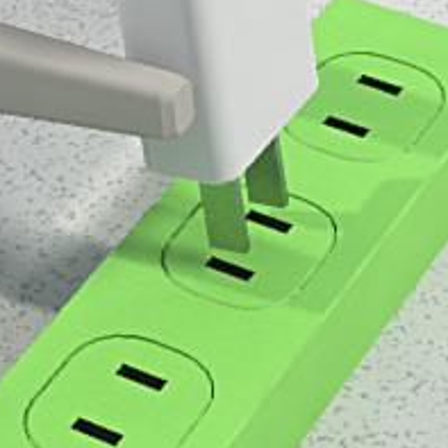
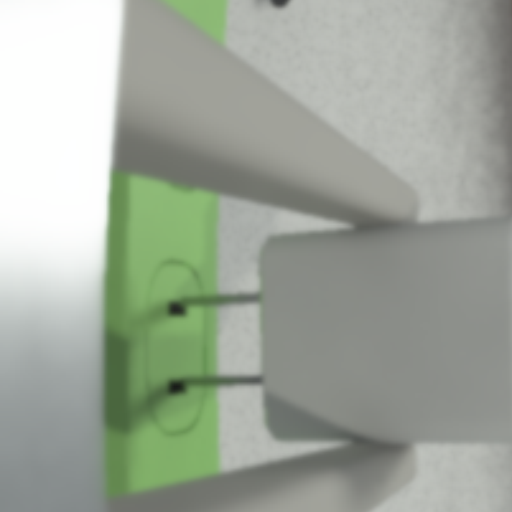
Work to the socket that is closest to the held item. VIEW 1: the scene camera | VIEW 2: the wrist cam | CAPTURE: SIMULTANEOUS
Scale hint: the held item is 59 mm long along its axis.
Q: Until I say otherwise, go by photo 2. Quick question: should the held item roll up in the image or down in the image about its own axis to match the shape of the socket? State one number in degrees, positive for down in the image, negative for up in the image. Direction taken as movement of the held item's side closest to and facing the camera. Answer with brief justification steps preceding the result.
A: Across its leading end, its midline runs from [190, 297] to [192, 385]
Matched to the socket, that would run from [190, 297] to [192, 385]
So it's rolled about 0°
Answer: 0
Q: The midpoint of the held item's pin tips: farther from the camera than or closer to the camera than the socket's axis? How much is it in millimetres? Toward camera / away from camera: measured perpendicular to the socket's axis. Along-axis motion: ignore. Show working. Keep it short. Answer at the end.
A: Photo 2: leading end at [191, 341], socket at [177, 347]
Photo 1: leading end at [250, 227], socket at [249, 245]
Let g be the gap along the axis, d the offset away from photo 2's camera, and s the offset downward in photo 2
s ≈ -0.9 mm
In photo 2 it looks 2.3 mm out along the axis: 0.9 g + 0.43 d = 2.3
In photo 1 it looks 0.0 mm across the axis (right is positive): 0.9 d - 0.44 s = 0.0
Solving: g = 2.8 mm, d = -0.4 mm
Answer: 0.4 mm closer
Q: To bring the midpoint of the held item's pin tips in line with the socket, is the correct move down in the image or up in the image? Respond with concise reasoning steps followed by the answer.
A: Leading end at [191, 341], socket at [177, 347]
Gap along the axis ≈ 2.7 mm
Pushed straight in, it lands at [176, 341]
Its miss has a component of 5.7 px up in the image
Scale that way ≈ 6.17 px/mm
Offset = 5.7 / 6.17 = 0.9 mm
Answer: down
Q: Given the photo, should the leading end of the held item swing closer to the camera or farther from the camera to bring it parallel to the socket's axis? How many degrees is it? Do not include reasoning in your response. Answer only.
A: 12° closer
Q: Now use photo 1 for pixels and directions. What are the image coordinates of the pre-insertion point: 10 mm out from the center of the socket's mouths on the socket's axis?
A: [251, 195]
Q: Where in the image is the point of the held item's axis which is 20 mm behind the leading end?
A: [232, 116]
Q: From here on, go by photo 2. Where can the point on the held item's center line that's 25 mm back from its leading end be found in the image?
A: [325, 336]
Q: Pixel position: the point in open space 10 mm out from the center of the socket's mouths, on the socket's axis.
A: [233, 347]
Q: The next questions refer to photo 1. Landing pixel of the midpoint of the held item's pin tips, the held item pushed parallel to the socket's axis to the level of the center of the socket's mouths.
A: [249, 240]
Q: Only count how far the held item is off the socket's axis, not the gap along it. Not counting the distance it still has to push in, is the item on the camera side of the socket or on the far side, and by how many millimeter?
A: On the far side, 1.0 mm.
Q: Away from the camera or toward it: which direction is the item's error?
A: Away from the camera.
